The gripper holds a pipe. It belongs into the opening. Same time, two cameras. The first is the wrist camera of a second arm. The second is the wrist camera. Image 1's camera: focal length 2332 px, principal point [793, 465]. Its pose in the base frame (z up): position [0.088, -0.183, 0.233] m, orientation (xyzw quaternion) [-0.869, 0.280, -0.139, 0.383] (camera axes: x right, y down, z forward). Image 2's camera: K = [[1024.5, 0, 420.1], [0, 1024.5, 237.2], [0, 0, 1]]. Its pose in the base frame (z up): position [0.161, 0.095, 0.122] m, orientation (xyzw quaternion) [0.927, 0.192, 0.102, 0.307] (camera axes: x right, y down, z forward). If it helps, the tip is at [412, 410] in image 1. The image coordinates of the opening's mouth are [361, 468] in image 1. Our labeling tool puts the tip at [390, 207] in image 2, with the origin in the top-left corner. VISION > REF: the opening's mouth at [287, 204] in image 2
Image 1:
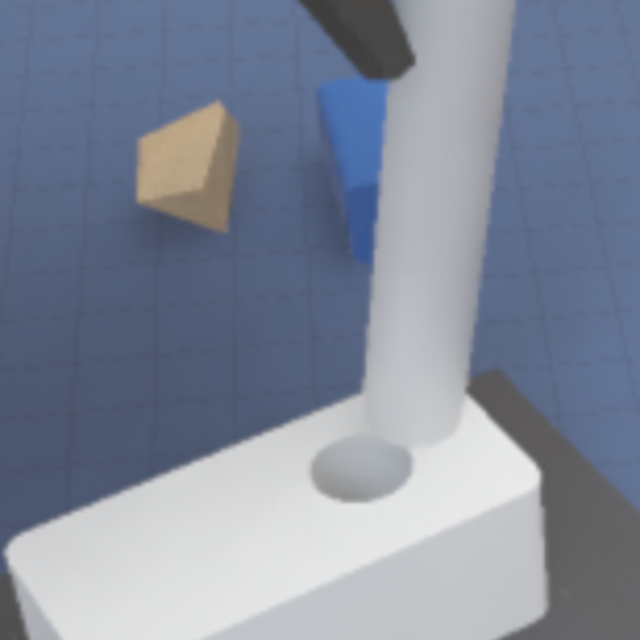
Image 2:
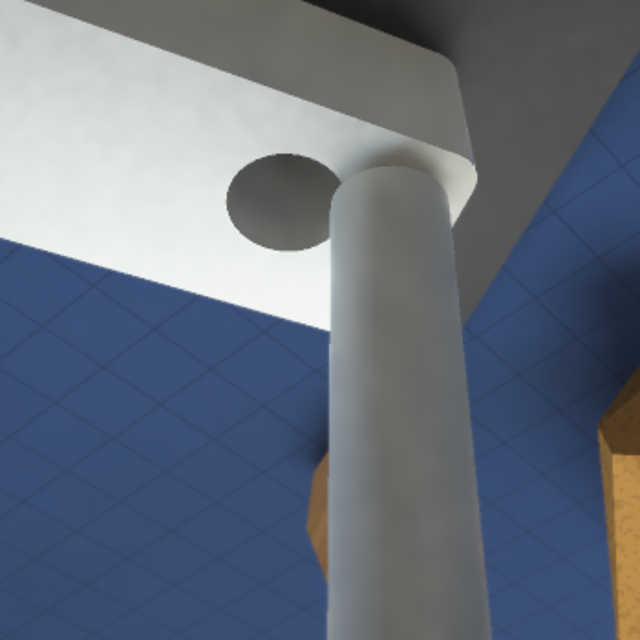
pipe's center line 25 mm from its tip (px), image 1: [426, 277]
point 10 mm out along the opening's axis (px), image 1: [353, 410]
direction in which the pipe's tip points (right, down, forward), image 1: [-0.19, 0.65, 0.73]
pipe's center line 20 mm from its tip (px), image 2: [396, 355]
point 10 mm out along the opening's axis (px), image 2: [284, 259]
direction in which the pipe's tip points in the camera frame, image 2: [-0.05, -0.75, 0.66]
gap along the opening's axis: 1.5 mm
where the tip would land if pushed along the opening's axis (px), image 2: [389, 200]
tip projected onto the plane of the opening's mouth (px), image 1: [413, 418]

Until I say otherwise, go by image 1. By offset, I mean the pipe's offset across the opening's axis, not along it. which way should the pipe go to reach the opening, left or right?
left

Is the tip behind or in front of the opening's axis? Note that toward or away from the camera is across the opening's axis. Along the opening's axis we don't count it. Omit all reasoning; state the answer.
behind

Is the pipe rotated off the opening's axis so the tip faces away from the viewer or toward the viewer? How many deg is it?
away, 8°

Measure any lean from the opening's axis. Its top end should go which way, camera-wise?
Away from the camera.

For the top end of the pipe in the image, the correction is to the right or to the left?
left

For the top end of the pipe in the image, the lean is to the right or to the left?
right
